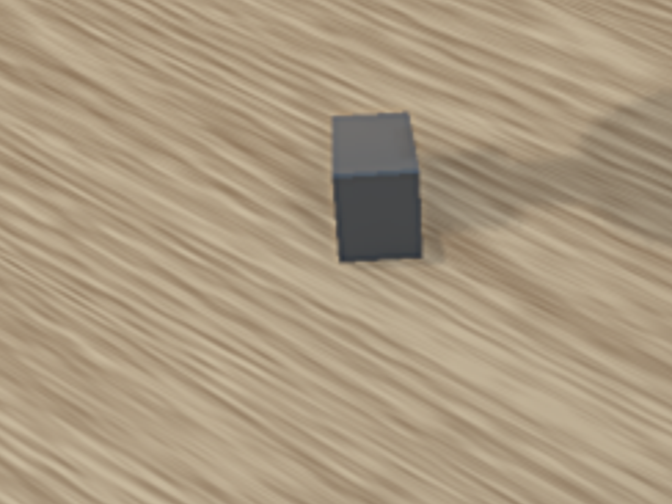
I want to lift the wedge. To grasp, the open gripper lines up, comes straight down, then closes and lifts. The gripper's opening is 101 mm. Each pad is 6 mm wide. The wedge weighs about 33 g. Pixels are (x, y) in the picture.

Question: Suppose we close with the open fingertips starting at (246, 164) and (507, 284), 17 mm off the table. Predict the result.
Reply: It slips out as the fingers close.
